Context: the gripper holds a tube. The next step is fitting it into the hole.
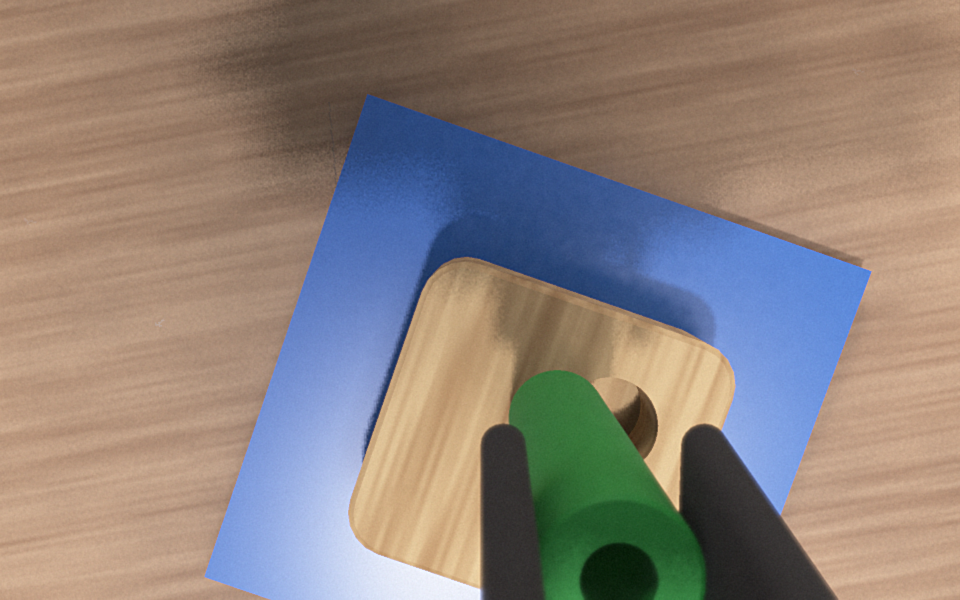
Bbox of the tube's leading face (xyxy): [508, 370, 605, 466]
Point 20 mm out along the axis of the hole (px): (623, 450)
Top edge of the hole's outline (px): (609, 377)
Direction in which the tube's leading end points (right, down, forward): [0.00, -0.07, 1.00]
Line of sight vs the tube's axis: 11°
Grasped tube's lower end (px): (557, 418)

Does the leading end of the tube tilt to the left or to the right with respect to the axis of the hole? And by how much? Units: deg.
0°
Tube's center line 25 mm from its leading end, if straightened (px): (568, 448)

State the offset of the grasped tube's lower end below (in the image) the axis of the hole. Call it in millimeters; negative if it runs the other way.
-1.4

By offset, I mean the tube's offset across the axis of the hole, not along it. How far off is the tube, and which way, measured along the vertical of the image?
1.4 mm toward the top
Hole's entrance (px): (609, 426)
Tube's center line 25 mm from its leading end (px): (568, 448)
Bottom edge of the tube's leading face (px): (556, 466)
